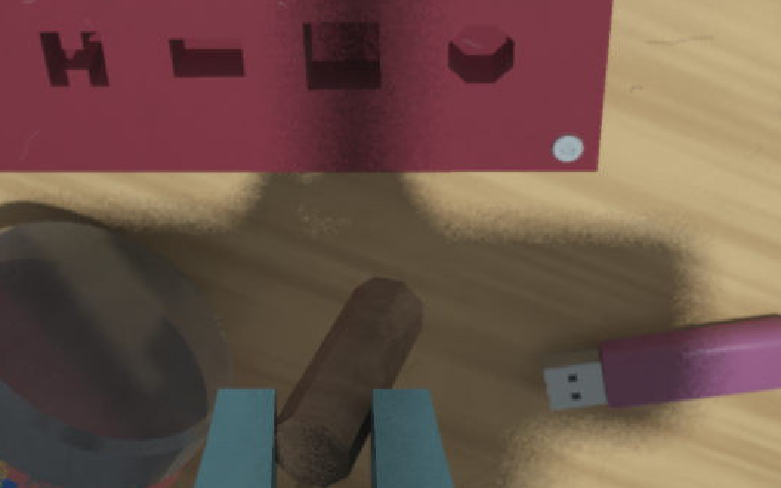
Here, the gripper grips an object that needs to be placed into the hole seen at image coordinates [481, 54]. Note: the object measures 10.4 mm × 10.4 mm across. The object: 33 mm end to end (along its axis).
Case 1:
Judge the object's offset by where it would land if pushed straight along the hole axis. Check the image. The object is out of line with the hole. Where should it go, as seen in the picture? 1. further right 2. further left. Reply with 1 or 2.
1
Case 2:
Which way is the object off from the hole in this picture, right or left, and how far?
Left, 13.5 mm
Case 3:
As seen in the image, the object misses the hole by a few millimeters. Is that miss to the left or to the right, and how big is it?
To the left, 13.5 mm
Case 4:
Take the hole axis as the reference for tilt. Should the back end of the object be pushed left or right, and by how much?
Right, 15°
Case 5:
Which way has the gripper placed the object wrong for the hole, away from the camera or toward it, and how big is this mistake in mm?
Away from the camera, 17.3 mm.
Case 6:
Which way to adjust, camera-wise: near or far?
Near.
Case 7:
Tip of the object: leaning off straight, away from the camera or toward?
Away
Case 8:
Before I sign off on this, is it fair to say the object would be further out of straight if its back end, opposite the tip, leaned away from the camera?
No
